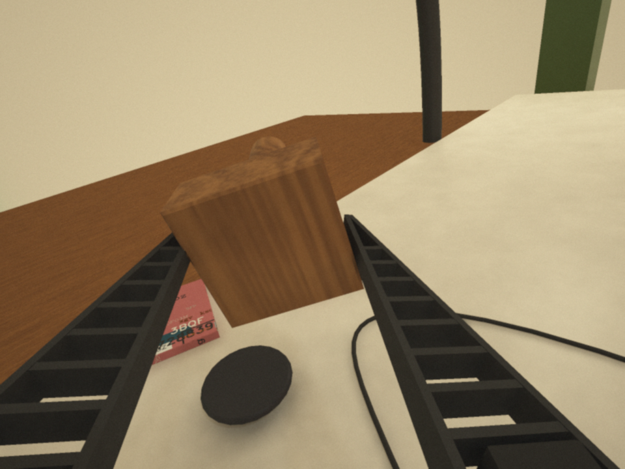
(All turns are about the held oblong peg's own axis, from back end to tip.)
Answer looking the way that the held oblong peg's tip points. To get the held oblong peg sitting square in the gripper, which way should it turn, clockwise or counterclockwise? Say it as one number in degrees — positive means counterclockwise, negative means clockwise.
-21
